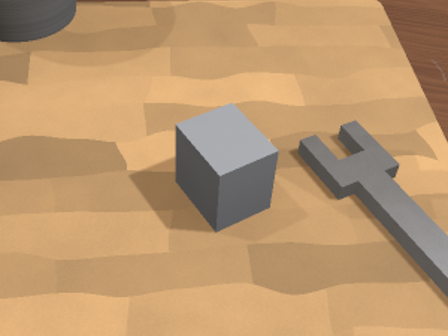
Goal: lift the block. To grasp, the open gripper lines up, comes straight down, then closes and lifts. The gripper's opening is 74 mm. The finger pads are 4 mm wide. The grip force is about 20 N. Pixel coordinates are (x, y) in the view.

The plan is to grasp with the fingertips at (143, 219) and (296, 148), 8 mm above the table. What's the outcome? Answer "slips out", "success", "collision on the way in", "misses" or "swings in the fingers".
success
